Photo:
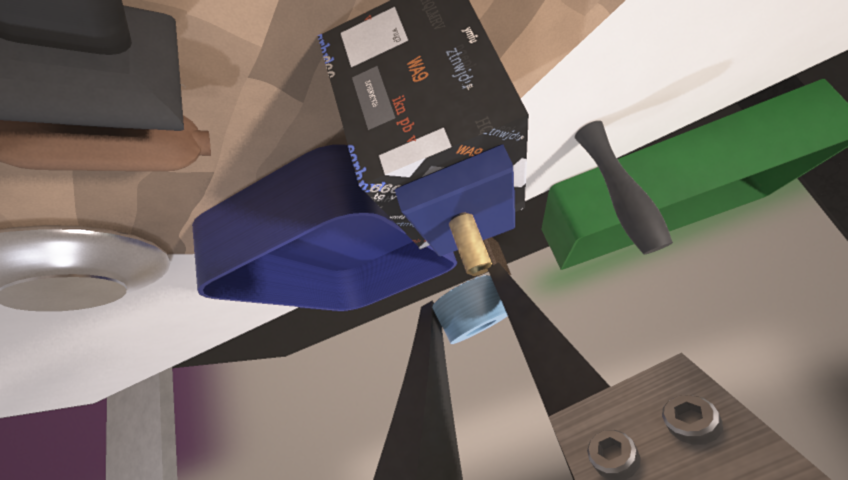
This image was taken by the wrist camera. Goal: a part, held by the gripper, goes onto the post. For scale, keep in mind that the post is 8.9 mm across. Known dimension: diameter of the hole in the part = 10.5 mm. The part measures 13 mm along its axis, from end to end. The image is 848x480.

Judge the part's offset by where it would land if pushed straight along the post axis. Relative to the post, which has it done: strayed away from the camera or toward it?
toward
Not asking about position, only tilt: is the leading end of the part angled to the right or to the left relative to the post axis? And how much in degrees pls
8.6° left
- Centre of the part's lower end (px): [461, 291]
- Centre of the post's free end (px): [480, 272]
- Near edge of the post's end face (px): [480, 270]
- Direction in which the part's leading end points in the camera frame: [-0.43, -0.82, 0.37]
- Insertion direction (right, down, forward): [-0.30, -0.89, 0.35]
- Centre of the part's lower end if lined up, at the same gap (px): [485, 285]
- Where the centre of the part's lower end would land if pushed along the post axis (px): [457, 278]
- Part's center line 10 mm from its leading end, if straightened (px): [472, 322]
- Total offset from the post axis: 9 mm
